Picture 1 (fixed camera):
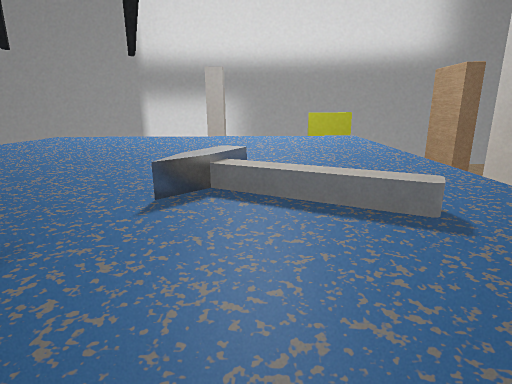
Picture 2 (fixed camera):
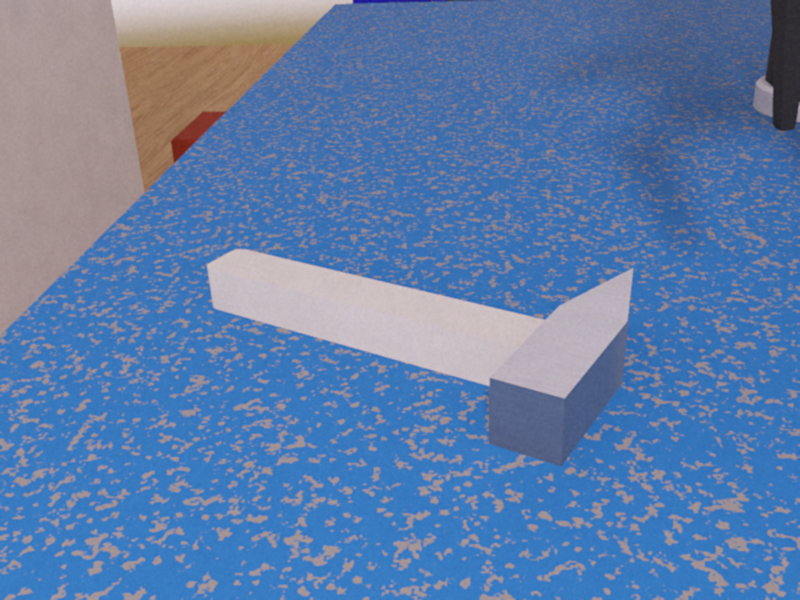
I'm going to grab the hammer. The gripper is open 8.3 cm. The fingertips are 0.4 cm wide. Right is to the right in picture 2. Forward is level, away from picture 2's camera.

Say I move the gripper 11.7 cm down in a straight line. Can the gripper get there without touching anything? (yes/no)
no
